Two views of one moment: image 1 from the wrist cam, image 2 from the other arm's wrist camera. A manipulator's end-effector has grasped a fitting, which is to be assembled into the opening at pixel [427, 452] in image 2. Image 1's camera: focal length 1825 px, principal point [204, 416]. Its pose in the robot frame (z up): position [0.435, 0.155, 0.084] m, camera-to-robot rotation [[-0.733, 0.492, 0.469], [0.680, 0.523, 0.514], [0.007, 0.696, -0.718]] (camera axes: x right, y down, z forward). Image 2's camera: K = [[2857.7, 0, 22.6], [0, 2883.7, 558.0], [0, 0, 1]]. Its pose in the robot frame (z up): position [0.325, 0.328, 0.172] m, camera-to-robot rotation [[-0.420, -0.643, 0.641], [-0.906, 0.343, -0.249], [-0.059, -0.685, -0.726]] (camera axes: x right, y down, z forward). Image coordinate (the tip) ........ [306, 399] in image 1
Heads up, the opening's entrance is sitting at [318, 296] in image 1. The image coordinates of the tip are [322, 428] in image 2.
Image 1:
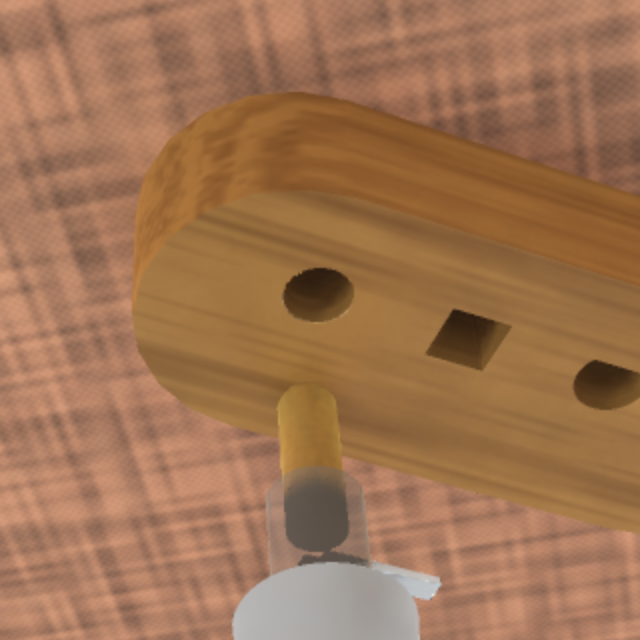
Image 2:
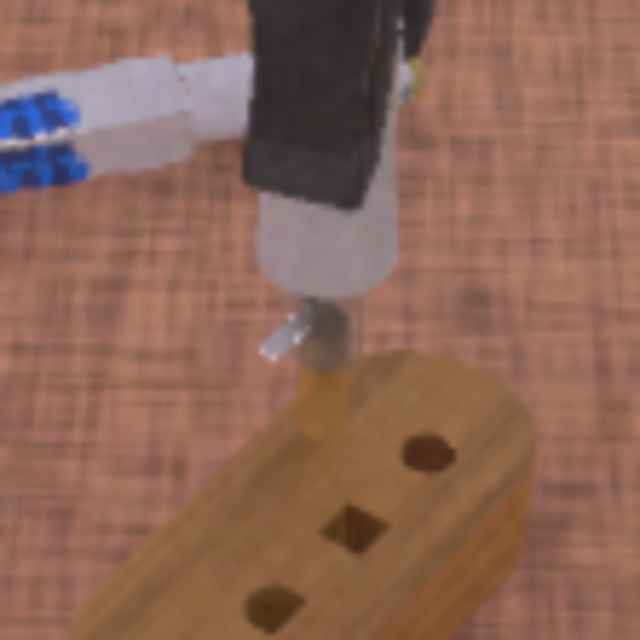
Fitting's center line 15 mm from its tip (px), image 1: [318, 545]
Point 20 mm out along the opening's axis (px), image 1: [334, 496]
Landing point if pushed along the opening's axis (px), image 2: [322, 430]
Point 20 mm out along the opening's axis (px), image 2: [437, 290]
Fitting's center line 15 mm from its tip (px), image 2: [325, 309]
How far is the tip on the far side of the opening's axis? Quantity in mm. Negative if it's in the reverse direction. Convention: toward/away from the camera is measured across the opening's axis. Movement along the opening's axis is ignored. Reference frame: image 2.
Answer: 2.5
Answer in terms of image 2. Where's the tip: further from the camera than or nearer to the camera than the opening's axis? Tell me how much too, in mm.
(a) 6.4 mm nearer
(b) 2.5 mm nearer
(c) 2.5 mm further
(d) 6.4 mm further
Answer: c
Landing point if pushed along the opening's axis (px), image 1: [306, 397]
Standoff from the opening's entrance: 0.2 mm
